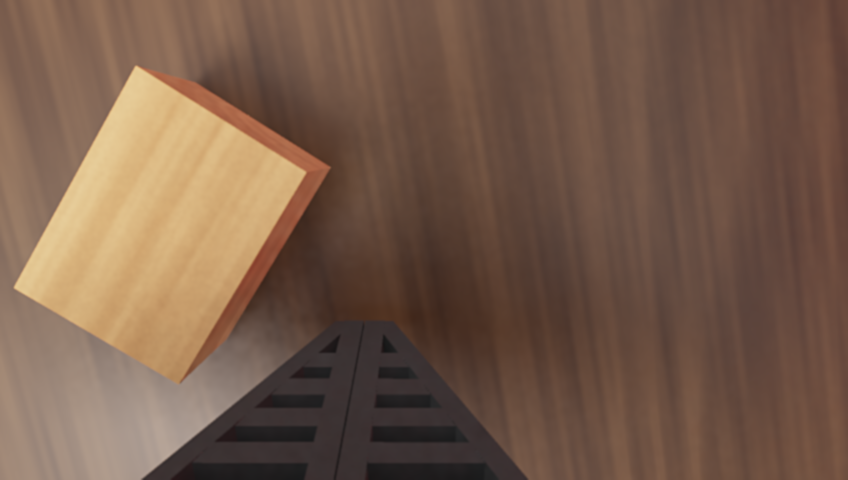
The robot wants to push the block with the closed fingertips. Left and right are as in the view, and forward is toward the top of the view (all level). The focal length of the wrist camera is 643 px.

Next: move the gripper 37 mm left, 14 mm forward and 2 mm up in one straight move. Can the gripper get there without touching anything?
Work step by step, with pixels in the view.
Path of the gripper's tip: (365, 344) to (125, 261)
Height above the table: 9 mm to 11 mm
After 12 mm, a finger hits the block at (209, 332).
Answer: No.

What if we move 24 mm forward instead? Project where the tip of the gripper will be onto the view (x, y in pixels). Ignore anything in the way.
(363, 194)

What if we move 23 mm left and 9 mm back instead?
(225, 395)
